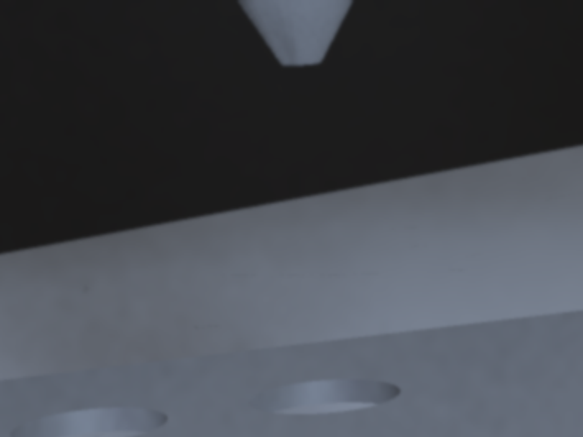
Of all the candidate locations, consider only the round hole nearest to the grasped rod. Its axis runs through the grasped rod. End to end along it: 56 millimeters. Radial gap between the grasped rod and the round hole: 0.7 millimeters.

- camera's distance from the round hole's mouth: 20.2 cm
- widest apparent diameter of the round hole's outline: 152 px
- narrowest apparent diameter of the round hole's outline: 33 px
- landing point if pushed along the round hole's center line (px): (326, 395)
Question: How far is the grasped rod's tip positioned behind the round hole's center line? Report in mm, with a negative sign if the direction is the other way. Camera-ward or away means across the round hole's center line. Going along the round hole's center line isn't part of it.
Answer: 0.2
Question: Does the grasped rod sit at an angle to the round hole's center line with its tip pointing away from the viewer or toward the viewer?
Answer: away
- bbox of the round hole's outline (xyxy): [248, 379, 400, 413]
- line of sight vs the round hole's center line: 78 degrees
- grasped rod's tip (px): (301, 62)
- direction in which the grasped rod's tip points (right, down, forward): [0.06, 0.95, 0.32]
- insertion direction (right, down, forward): [0.08, 0.96, 0.27]
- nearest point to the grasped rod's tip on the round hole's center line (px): (298, 63)
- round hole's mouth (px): (324, 396)
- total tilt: 3 degrees
